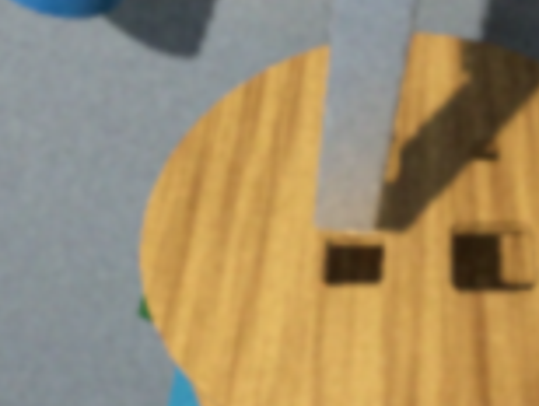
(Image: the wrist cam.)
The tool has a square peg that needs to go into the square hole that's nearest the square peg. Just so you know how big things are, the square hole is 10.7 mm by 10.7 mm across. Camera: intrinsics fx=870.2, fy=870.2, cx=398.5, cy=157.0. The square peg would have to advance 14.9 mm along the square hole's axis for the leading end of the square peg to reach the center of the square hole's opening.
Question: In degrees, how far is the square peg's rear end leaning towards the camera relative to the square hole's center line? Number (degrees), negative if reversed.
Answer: +3.4
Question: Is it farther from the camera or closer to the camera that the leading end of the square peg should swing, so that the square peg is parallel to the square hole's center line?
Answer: Closer
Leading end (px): (345, 206)
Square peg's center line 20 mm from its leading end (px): (356, 128)
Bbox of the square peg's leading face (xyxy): [312, 180, 376, 234]
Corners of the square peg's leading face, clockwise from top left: (316, 180), (376, 184), (375, 234), (312, 229)
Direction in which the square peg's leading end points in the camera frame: [-0.13, 0.63, 0.77]
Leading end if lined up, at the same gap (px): (344, 208)
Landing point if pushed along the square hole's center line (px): (354, 256)
